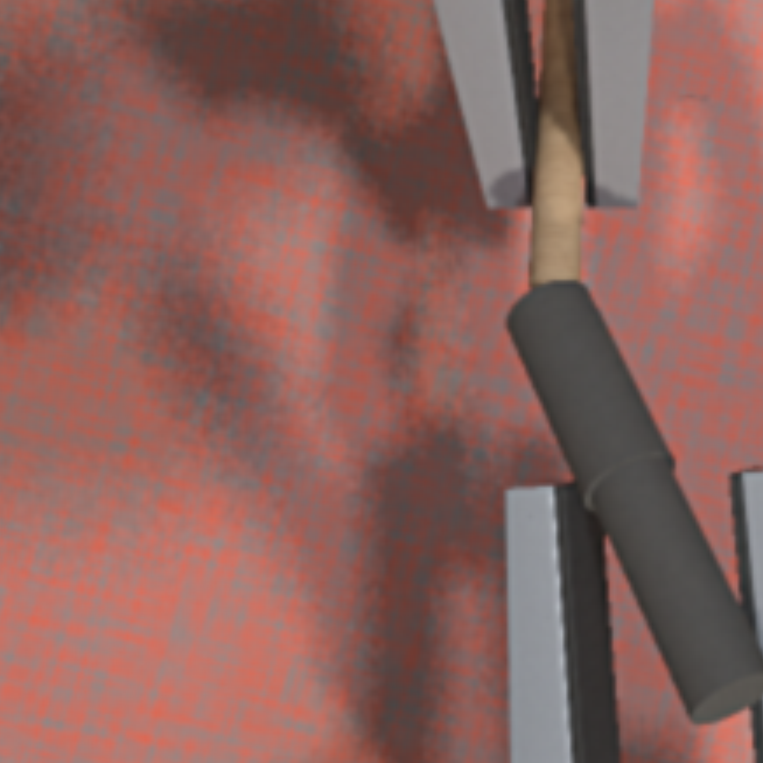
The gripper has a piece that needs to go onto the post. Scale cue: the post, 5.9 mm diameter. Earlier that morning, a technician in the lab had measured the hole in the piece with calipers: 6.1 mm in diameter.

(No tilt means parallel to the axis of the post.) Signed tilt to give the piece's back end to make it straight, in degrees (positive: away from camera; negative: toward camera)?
+9°
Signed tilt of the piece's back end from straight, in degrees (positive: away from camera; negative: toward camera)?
-9°
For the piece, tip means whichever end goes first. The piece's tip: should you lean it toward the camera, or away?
toward
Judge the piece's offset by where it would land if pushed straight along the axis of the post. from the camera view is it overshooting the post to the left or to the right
to the left
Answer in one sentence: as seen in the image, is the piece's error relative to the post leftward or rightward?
Its error is leftward.
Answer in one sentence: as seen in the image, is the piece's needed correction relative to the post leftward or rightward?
Its needed correction is rightward.
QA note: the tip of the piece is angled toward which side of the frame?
Left
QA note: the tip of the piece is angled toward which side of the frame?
Left
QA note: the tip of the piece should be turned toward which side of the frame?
Right
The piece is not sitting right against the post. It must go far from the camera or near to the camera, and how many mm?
Far from the camera, by 1.5 mm.
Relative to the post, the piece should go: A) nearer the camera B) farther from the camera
B
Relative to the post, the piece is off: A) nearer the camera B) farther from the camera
A
